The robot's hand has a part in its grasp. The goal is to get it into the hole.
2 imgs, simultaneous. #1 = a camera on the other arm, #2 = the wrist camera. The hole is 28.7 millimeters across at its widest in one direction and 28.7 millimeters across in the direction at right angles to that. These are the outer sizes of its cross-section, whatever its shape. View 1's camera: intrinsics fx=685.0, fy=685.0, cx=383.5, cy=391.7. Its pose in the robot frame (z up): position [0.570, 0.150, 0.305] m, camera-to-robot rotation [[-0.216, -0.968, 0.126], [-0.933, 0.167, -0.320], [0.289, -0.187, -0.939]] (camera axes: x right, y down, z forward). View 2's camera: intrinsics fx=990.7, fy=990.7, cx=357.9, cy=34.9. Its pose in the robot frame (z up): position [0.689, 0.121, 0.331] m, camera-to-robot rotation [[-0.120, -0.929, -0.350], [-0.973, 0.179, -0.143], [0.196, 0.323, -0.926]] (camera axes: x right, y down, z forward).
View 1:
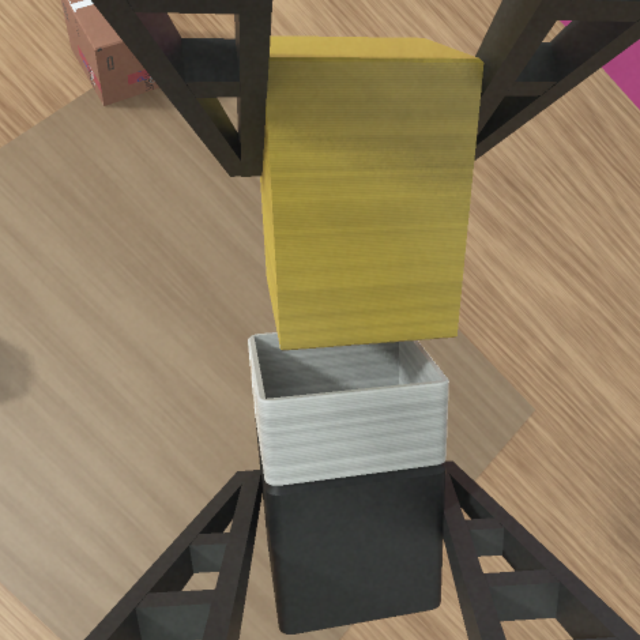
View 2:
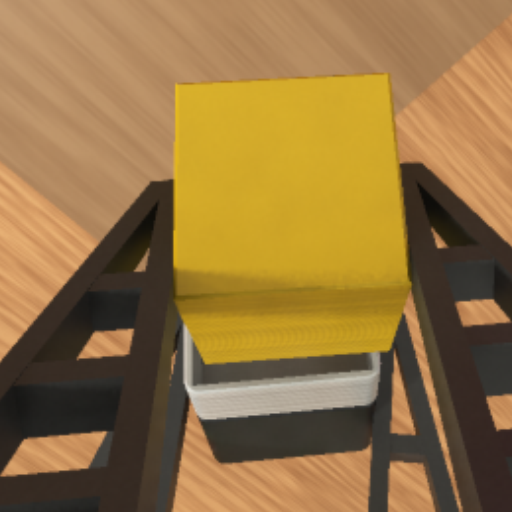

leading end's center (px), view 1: (354,307)
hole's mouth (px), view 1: (340,356)
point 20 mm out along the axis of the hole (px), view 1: (336,243)
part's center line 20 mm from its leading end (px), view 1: (355,191)
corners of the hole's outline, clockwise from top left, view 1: (253,335), (399,323), (443,380), (265,398)
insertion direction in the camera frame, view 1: [0.01, 0.91, 0.42]
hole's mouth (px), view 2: (278,290)
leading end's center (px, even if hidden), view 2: (293,267)
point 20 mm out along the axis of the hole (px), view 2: (272,240)
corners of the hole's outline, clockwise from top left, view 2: (192,218), (356,205), (373,369), (191,385)
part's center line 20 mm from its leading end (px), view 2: (291,229)
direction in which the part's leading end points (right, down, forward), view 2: [-0.04, 0.48, 0.88]
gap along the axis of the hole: 9 mm
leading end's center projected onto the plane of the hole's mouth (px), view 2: (295,288)
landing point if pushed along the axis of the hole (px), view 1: (356,354)
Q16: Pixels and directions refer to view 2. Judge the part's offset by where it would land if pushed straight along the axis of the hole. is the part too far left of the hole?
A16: no
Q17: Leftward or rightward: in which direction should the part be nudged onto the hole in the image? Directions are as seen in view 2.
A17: Leftward
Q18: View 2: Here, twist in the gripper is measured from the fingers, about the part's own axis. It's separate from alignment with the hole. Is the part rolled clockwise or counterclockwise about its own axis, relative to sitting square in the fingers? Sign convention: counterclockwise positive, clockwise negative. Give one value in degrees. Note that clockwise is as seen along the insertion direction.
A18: -1
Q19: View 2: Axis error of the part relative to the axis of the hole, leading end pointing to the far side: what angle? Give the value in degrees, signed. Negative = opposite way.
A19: 7
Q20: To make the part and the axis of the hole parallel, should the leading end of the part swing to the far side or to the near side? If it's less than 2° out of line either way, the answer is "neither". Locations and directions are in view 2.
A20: near side
